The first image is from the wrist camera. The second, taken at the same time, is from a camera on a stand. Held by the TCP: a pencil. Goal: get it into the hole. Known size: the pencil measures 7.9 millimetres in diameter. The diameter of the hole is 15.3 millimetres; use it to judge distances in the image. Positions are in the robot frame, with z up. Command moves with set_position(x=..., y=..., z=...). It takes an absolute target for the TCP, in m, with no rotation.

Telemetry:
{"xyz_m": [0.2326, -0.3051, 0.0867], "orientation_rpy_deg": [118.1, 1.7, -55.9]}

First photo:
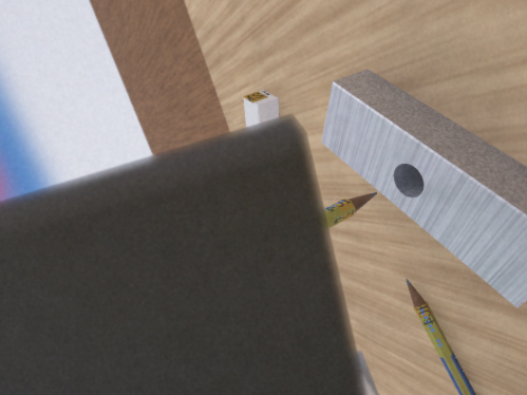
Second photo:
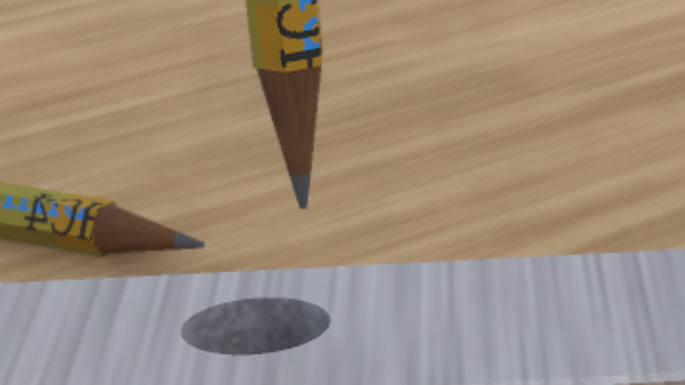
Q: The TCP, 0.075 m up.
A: set_position(x=0.2326, y=-0.3051, z=0.1617)

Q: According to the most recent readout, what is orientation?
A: [118.1, 1.7, -55.9]
